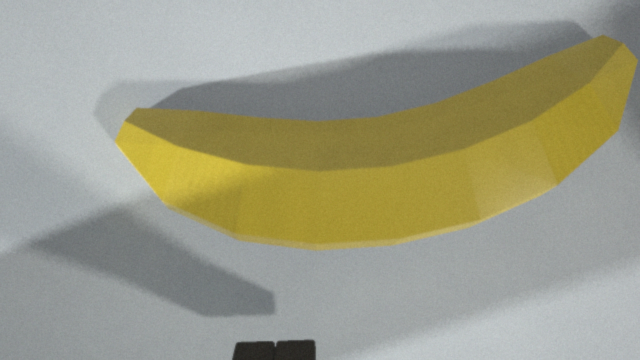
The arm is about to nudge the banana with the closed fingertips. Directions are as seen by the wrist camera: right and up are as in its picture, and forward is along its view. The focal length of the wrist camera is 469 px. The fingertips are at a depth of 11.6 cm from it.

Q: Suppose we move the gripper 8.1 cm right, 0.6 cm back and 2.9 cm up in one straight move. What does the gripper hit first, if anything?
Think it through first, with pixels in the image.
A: Path of the gripper's tip: (276, 351) to (616, 238)
Height above the table: 1.2 cm to 1.1 cm
Nothing is in the way.
Answer: Nothing
